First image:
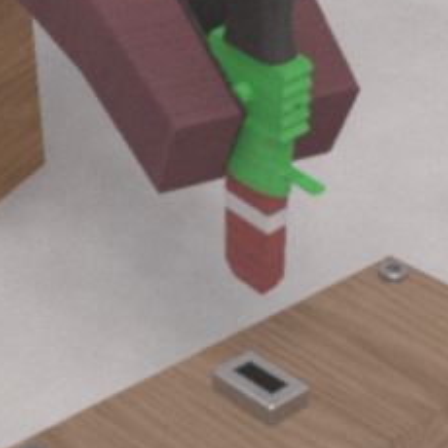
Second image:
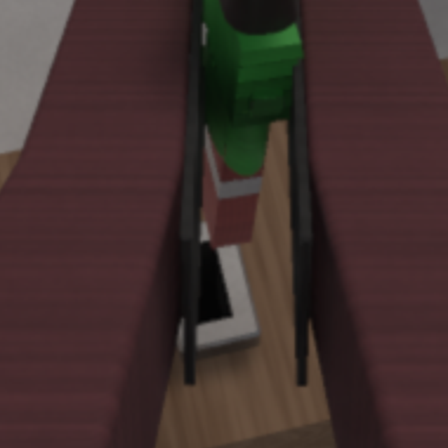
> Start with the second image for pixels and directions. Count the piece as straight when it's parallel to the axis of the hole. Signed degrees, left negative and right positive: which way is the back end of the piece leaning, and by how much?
+4.9°
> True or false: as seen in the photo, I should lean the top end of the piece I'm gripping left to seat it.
True
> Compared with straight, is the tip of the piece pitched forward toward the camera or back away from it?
The tip is pitched forward toward the camera.
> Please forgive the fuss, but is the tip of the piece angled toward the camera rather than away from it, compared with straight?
Yes
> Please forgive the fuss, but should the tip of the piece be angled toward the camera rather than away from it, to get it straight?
No
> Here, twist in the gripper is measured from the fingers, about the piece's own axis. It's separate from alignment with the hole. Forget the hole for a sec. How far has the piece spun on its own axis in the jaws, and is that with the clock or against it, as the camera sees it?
13.1 degrees against the clock
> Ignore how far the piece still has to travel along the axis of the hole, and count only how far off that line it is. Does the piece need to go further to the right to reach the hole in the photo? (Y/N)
N
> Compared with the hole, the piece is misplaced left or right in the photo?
Right
